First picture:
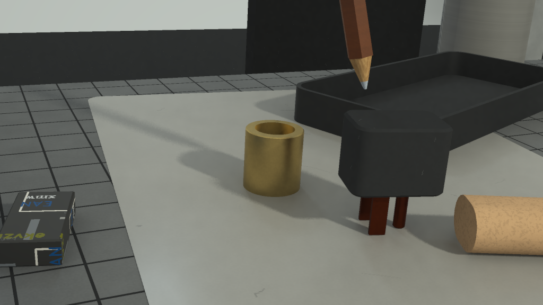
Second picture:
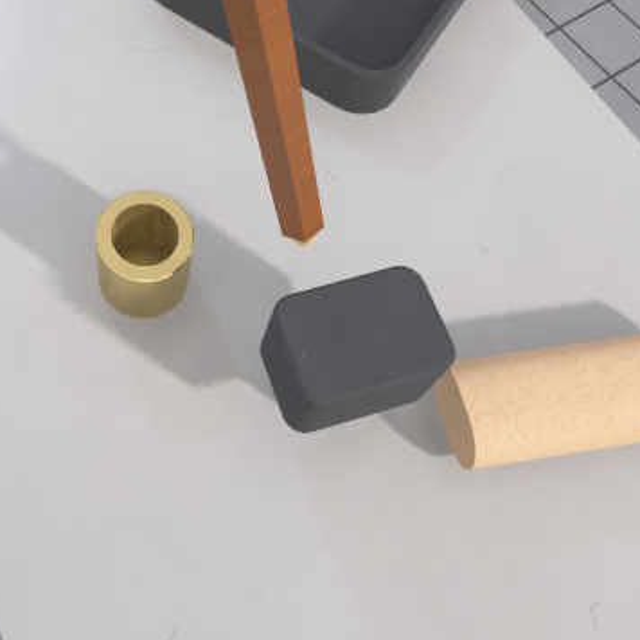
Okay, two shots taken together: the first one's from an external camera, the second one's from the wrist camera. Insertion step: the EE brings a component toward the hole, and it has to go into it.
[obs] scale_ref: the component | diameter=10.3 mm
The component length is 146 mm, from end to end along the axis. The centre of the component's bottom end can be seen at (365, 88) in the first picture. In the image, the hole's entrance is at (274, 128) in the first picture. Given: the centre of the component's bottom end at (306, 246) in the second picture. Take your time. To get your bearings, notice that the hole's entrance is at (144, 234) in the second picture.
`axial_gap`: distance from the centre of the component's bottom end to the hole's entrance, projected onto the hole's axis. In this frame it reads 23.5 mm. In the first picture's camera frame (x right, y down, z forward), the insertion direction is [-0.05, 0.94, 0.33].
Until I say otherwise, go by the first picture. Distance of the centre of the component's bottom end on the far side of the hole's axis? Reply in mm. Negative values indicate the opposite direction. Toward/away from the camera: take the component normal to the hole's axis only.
-14.2

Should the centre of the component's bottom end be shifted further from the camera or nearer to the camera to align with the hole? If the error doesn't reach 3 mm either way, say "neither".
Further

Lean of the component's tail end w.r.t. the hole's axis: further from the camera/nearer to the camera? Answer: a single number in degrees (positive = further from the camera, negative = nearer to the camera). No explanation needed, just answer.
1.6

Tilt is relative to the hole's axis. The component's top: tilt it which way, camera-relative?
Toward the camera.

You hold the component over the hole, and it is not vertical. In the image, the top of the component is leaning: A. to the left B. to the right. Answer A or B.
A

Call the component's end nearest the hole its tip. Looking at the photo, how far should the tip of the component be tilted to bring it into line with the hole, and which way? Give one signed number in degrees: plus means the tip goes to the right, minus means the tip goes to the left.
-14.0°

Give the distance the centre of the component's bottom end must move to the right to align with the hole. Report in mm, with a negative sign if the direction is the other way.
-35.1

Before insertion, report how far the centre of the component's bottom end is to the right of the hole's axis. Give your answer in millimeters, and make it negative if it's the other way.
35.1
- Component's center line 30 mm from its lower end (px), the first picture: (353, 11)
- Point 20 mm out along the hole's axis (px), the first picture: (277, 82)
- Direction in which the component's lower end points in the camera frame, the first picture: [0.18, 0.94, 0.28]
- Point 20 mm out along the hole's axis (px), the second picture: (146, 198)
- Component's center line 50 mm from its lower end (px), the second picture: (281, 129)
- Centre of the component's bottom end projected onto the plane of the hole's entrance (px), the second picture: (290, 285)
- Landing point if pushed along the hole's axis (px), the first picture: (359, 146)
